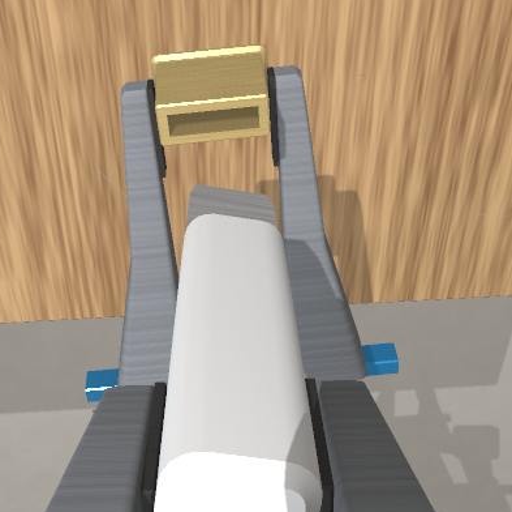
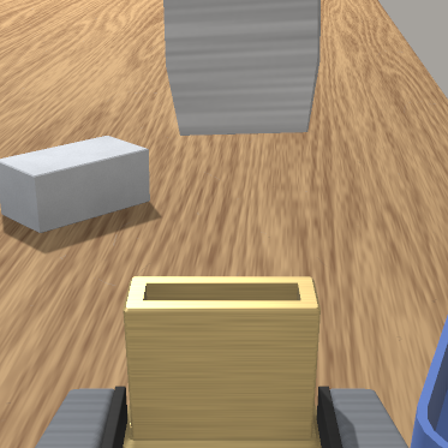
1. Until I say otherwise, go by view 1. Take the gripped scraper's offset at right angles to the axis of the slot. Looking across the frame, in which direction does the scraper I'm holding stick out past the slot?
To the right.
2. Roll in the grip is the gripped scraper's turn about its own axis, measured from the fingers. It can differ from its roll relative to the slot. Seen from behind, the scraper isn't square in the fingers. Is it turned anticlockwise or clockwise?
clockwise
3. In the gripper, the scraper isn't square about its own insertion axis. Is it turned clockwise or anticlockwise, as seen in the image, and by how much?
clockwise, 10°
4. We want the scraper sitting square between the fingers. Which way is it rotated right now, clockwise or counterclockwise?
Right now it's rotated clockwise, by 10°.
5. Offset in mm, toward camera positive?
-4.4 mm
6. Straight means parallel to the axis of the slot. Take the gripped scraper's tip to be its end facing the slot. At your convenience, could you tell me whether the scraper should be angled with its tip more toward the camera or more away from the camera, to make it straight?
Toward
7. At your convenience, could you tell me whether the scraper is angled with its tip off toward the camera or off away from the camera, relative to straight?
Away
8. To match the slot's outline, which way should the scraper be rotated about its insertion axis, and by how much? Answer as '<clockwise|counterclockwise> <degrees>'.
counterclockwise 14
